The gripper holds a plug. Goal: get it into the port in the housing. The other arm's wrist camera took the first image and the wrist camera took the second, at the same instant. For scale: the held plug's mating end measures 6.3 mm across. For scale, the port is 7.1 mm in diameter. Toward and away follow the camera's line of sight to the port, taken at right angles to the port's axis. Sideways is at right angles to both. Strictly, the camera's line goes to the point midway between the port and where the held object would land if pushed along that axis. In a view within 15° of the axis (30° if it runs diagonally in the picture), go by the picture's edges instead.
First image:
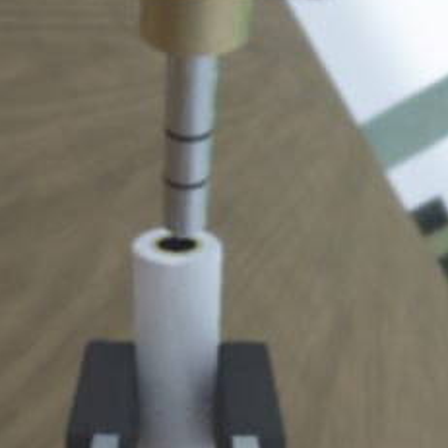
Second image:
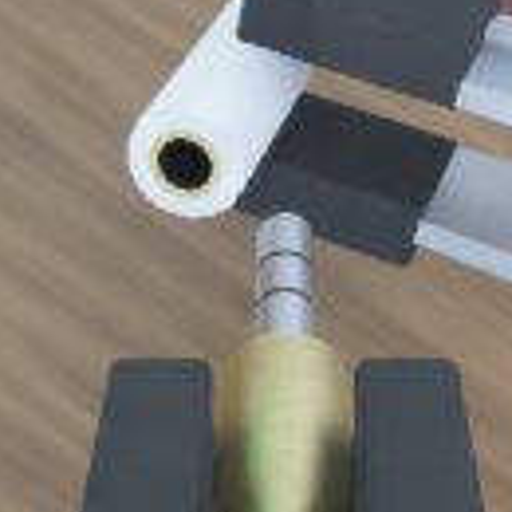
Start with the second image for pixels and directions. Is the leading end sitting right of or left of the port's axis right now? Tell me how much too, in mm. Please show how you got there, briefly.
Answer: Leading end at x=285, y=232, port at x=184, y=164
Gap along the axis ≈ 9.6 mm
Pushed straight in, it lands at x=305, y=194
Its miss has a component of 119.1 px right
Scale that way ≈ 8.23 px/mm
Offset = 119.1 / 8.23 = 14.5 mm
Answer: Right, 14.5 mm

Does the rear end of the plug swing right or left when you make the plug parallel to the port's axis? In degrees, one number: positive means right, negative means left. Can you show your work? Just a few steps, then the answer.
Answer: Leading end at x=285, y=232
30 mm back along its center line: x=284, y=386
If it were straight, that would be at x=210, y=375
The difference has a component of 68.1 px right
At about 9.9 px/mm, that's 68.1 / 9.9 = 6.9 mm
Its rear end leans asin(6.9 / 30) = 13° that way, so its leading end points left
Answer: -13
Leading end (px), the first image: x=183, y=228
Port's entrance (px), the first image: x=176, y=244
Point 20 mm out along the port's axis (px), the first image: x=177, y=129
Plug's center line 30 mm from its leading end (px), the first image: x=192, y=32
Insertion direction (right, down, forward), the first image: [0.01, 0.86, 0.50]
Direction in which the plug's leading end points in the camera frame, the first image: [-0.01, 0.71, 0.70]
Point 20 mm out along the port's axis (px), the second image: x=130, y=243
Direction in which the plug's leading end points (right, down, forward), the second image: [0.03, -0.58, 0.81]
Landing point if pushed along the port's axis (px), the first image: x=182, y=285

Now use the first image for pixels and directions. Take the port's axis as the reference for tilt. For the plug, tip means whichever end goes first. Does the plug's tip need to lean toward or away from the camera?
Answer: It needs to lean toward the camera.

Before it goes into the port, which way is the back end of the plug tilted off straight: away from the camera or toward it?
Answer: The back end is tilted 14° toward the camera.
